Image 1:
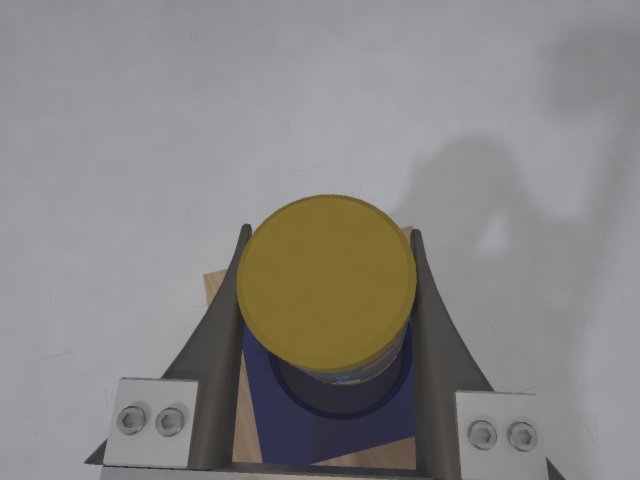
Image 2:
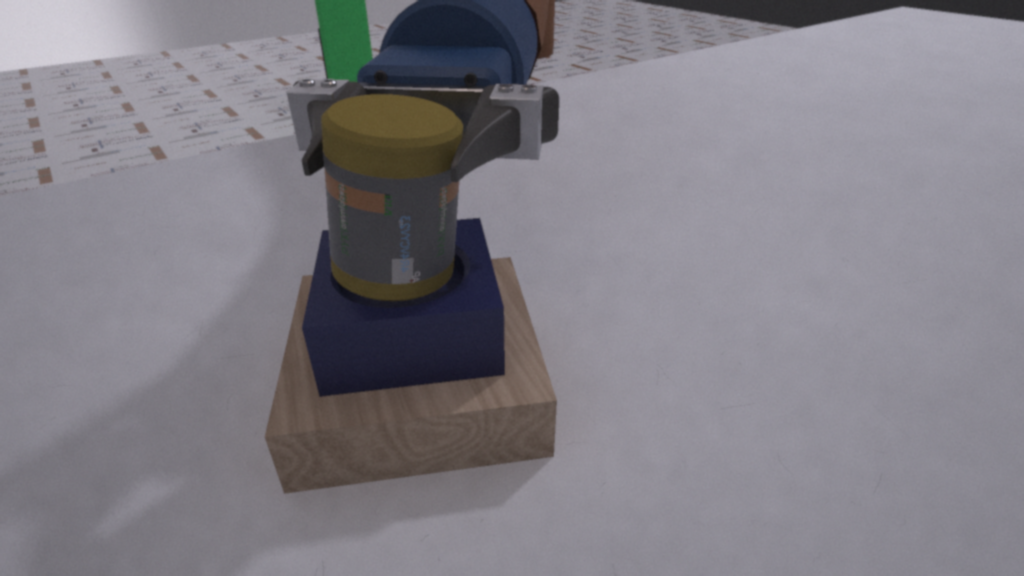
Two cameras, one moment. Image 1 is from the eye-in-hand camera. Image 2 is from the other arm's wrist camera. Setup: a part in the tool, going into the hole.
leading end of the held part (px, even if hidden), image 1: x=343, y=321
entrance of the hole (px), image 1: x=340, y=341
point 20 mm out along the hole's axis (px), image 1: x=342, y=330
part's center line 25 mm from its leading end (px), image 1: x=336, y=304
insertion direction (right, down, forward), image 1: [0.01, 0.37, 0.93]
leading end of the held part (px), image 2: x=393, y=269
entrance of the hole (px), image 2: x=401, y=267
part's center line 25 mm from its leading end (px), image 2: x=393, y=206
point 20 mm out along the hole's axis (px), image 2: x=395, y=219
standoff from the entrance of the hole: 3.0 mm
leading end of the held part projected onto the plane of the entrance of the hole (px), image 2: x=394, y=276
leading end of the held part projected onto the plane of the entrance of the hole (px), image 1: x=343, y=323
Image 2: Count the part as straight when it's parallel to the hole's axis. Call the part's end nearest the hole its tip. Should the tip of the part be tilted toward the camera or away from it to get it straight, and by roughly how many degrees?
Toward the camera, 2°
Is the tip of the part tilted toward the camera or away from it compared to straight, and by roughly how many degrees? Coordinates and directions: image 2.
Away from the camera, 2°
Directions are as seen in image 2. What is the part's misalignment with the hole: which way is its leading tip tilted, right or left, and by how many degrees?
Left, 7 degrees
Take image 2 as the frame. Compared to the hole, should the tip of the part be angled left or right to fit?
Right.
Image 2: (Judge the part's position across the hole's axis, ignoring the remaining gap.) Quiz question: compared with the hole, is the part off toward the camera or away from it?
Toward it
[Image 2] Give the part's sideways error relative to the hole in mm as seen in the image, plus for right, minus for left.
-2.8 mm
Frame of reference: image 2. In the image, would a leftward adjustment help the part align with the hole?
No
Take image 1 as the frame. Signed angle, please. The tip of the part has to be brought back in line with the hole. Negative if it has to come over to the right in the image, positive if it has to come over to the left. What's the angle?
7°
